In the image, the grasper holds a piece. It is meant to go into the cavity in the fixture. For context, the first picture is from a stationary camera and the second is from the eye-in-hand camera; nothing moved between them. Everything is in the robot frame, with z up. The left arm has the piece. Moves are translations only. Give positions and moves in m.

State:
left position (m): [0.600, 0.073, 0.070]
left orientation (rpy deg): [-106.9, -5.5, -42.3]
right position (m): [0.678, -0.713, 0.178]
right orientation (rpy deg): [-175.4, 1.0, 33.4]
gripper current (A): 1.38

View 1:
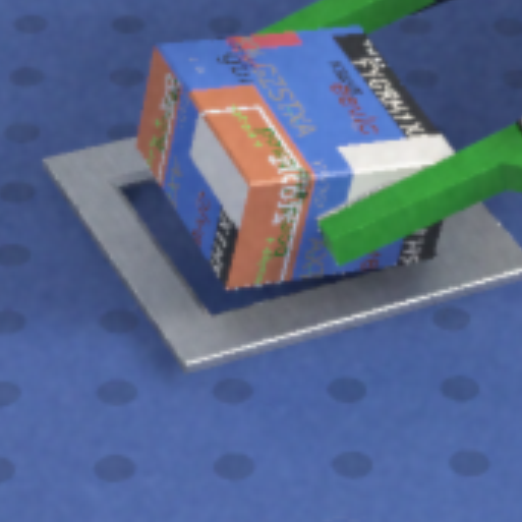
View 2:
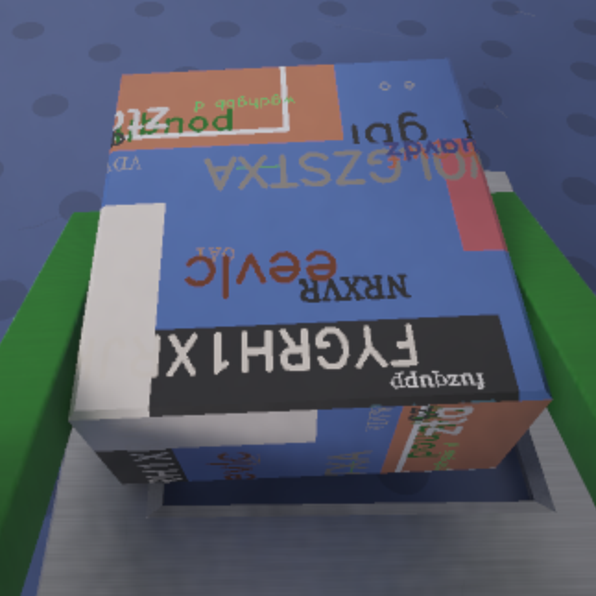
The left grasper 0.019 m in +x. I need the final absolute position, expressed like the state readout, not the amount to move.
[0.619, 0.073, 0.070]
